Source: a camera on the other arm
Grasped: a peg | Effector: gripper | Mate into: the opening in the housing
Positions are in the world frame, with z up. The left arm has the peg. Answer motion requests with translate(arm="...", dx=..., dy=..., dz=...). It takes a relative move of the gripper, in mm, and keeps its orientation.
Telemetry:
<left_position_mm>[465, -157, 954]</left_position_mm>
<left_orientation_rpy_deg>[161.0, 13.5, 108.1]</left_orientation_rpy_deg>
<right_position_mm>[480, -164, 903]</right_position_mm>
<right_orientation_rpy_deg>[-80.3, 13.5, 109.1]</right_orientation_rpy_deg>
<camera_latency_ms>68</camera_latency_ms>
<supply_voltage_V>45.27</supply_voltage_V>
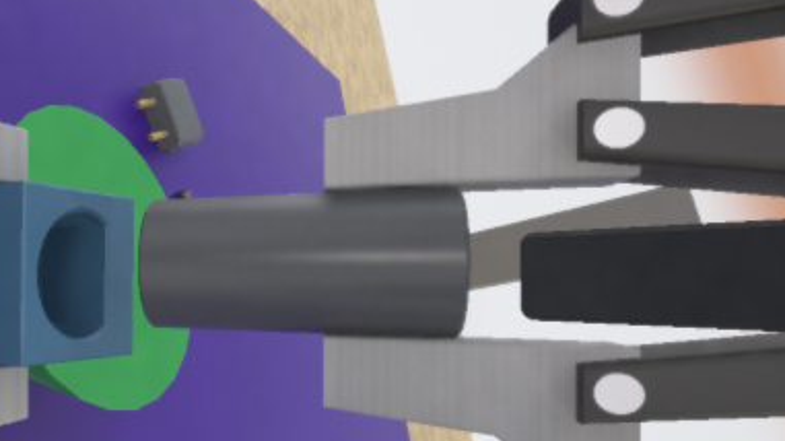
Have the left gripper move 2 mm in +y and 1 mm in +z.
translate(arm="left", dx=0, dy=2, dz=1)
